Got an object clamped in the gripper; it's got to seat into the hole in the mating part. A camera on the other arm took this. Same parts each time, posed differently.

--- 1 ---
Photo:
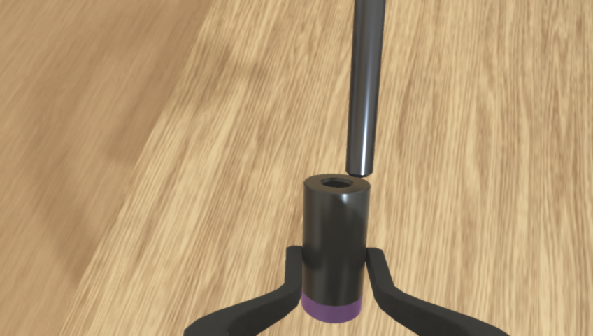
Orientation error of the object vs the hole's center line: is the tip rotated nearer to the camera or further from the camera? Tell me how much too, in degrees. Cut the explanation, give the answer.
0°

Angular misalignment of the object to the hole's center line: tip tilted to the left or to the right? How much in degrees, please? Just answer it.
0°
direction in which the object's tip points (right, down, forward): [-0.01, 0.97, 0.25]

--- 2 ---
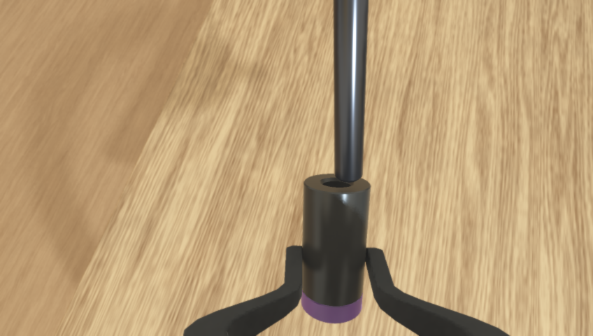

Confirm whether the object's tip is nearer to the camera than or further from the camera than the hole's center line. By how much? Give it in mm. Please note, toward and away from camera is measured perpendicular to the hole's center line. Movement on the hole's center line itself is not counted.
nearer, 2.8 mm

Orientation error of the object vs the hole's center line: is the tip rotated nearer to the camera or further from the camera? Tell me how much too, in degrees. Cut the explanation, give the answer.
further, 11°

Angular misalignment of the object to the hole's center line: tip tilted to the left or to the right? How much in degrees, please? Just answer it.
right, 2°
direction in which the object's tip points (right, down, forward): [0.06, 0.91, 0.42]

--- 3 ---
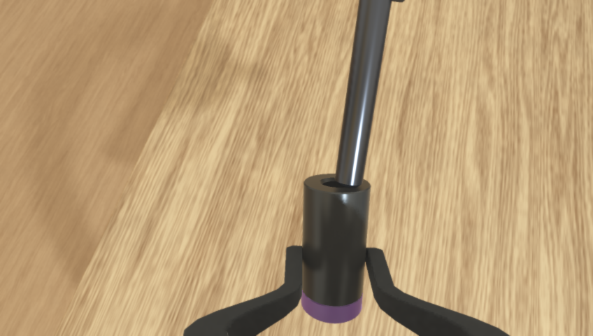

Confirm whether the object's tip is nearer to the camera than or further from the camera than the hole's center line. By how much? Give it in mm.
nearer, 3.6 mm

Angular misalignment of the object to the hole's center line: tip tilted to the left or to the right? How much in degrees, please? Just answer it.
left, 5°
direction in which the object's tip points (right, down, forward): [-0.10, 0.96, 0.25]
